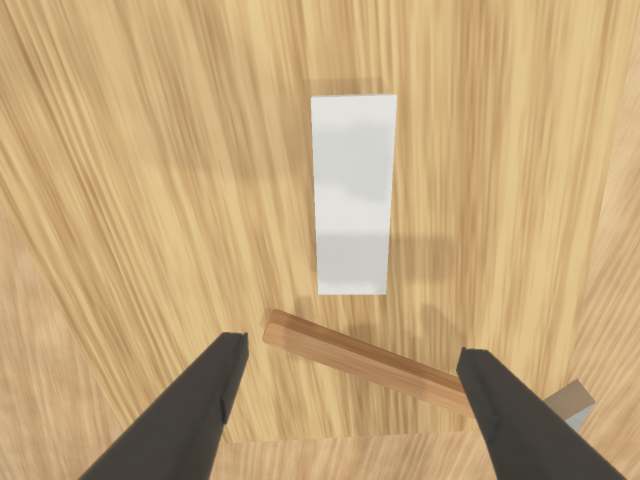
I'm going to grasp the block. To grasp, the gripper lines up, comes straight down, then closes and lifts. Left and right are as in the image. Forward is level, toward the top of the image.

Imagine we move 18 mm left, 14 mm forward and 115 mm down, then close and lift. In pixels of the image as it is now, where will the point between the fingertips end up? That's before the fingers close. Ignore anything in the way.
(316, 198)

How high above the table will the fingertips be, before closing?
11 mm

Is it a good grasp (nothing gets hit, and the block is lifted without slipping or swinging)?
No

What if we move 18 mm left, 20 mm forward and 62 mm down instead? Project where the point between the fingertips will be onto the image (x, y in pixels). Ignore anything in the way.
(309, 221)

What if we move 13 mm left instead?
(312, 349)

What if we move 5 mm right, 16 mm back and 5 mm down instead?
(363, 376)

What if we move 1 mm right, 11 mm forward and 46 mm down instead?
(352, 255)

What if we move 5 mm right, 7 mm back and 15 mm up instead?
(373, 405)

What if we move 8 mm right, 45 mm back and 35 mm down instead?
(364, 374)

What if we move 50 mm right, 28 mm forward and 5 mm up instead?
(546, 286)

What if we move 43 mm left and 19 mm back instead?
(226, 390)
